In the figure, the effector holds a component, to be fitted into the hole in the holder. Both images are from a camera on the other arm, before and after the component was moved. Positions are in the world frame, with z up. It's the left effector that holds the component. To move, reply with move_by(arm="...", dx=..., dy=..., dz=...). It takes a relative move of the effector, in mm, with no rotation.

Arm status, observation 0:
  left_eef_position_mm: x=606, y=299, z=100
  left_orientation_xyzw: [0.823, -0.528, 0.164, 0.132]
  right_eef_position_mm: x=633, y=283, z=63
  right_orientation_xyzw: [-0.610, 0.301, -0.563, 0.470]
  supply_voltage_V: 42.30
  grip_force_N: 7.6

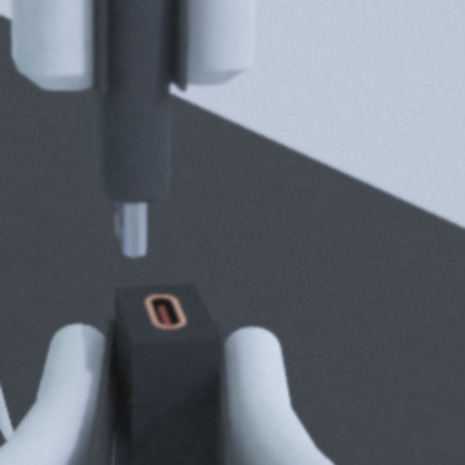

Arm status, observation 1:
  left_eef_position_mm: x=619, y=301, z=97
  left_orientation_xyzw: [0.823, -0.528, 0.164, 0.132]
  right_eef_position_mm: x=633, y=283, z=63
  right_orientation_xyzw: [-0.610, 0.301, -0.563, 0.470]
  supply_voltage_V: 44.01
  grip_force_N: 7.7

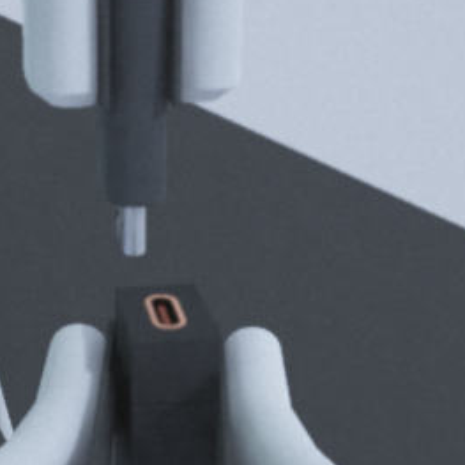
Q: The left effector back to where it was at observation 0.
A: move_by(arm="left", dx=-13, dy=-2, dz=3)
